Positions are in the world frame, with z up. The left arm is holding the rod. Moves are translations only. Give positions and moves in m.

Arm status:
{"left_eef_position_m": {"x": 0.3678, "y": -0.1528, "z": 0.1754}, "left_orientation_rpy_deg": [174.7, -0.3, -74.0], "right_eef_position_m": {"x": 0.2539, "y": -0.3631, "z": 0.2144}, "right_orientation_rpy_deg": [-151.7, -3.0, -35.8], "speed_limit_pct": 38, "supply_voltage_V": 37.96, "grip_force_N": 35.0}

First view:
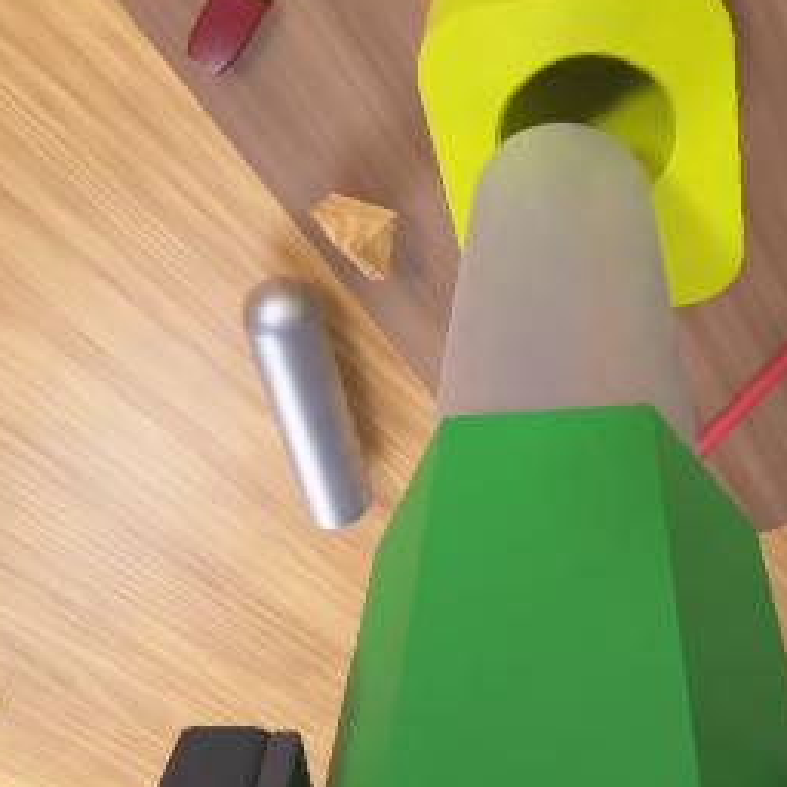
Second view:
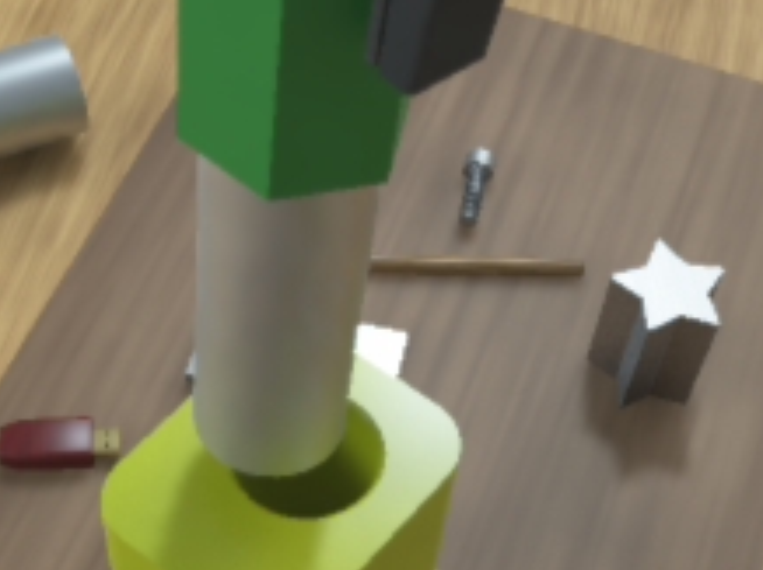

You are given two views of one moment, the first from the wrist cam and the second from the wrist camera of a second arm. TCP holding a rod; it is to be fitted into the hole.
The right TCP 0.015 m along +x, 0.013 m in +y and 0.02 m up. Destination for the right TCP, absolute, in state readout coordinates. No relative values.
{"x": 0.2689, "y": -0.3501, "z": 0.2344}
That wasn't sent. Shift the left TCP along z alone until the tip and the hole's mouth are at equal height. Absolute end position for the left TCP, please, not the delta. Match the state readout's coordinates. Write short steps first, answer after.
Now at {"x": 0.3678, "y": -0.1528, "z": 0.1754}
Move by {"x": 0.0000, "y": 0.0000, "z": -0.0123}
x: 0.3678 + 0.0000 = 0.3678
y: -0.1528 + 0.0000 = -0.1528
z: 0.1754 - 0.0123 = 0.1631
Final answer: {"x": 0.3678, "y": -0.1528, "z": 0.1631}
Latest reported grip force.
35.0 N
